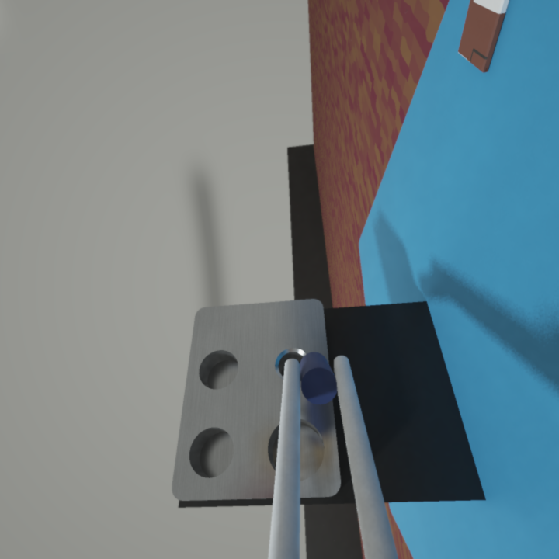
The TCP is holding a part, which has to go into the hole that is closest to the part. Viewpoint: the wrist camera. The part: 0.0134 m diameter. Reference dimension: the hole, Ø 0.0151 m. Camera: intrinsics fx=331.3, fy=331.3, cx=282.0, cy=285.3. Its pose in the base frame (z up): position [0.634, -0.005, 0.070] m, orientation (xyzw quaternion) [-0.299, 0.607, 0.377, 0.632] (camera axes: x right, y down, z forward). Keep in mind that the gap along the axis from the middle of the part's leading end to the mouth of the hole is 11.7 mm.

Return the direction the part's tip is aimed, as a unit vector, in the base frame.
[0.50, 0.86, 0.04]
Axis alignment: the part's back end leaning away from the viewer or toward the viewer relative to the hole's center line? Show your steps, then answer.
Tip at [314, 366]
30 mm back along its center line: [318, 381]
If it were straight, that would be at [311, 341]
The difference has a component of 37.5 px toward the viewer
At about 2.47 px/mm, that's 37.5 / 2.47 = 15.2 mm
Its back end leans asin(15.2 / 30) = 30° that way, so its tip points away from the viewer
Final answer: toward
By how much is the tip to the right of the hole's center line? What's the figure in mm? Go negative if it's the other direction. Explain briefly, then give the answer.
Tip at [314, 366], hole at [292, 364]
Gap along the axis ≈ 11.7 mm
Pushed straight in, it lands at [314, 373]
Its miss has a component of 20.4 px to the right
Scale that way ≈ 1.96 px/mm
Offset = 20.4 / 1.96 = 10.4 mm
Final answer: 10.4
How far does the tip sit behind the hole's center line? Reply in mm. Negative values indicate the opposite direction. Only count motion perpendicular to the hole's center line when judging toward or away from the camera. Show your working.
Tip at [314, 366], hole at [292, 364]
Gap along the axis ≈ 11.7 mm
Pushed straight in, it lands at [314, 373]
Its miss has a component of 13.0 px toward the viewer
Scale that way ≈ 1.92 px/mm
Offset = 13.0 / 1.92 = 6.8 mm
Final answer: -6.8
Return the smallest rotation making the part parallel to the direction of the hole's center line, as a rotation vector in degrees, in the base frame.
[-3, 0, 30]
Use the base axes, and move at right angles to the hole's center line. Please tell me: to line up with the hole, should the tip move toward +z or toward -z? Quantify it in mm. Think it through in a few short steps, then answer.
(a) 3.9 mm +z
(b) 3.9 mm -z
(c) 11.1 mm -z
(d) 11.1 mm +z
Move to the right ≈ -10.4 mm, along [0.12, 0.00, -0.99]
Move away from the viewer ≈ 6.8 mm, along [0.99, 0.00, 0.12]
z: -10.4 × -0.99 + 6.8 × 0.12 = 11.1 mm
Final answer: d
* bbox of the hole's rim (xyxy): [278, 350, 307, 379]
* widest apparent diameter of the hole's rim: 29 px
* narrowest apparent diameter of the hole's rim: 28 px
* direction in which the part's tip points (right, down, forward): [0.04, 0.04, 1.00]
